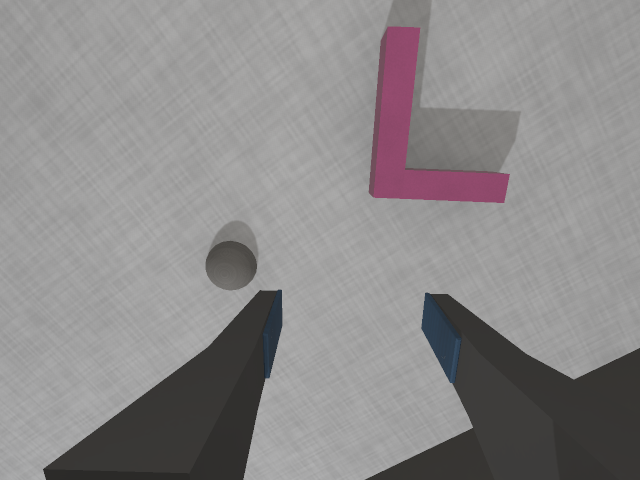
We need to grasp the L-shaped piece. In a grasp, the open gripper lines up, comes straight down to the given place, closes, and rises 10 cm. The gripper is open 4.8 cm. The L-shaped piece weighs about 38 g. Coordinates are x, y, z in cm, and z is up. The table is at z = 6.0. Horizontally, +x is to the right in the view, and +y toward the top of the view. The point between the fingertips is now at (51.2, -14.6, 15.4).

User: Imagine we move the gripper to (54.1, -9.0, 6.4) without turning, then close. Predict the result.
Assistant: It's held firmly, and lifts cleanly.

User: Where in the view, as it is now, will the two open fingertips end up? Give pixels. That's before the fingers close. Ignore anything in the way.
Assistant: (352, 142) and (437, 143)

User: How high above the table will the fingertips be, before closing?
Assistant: 0.4 cm

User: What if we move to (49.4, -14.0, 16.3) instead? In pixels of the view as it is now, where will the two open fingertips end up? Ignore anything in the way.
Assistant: (219, 304) and (373, 308)

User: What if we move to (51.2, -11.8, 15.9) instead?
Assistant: (277, 231) and (436, 234)

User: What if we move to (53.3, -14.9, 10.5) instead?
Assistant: (337, 267) and (436, 269)

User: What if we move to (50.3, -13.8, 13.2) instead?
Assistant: (265, 263) and (385, 265)
